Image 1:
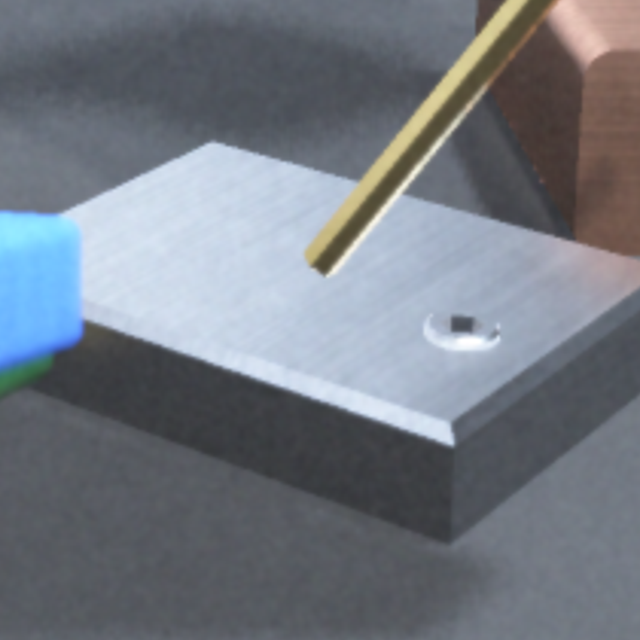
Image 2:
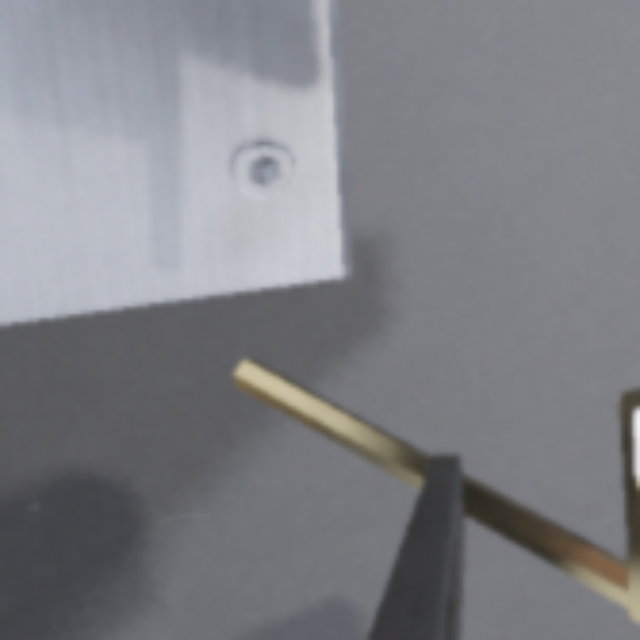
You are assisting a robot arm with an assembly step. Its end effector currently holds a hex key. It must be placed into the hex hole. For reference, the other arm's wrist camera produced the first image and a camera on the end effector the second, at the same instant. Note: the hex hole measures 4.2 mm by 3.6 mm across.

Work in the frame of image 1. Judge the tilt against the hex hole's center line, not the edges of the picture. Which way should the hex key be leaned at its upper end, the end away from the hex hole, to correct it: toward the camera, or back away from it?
Back away from it

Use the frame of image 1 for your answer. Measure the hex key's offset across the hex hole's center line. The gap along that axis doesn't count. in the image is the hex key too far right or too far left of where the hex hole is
too far left

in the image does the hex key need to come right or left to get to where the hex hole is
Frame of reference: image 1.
right

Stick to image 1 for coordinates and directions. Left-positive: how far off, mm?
13.3 mm

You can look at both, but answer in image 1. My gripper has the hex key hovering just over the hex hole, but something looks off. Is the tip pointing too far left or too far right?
Too far left.

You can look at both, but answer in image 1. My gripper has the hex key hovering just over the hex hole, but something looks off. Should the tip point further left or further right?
Further right.

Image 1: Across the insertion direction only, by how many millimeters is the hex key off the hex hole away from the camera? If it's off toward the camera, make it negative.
-14.0 mm

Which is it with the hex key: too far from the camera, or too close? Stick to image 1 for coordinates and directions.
Too close to the camera, 14.0 mm.
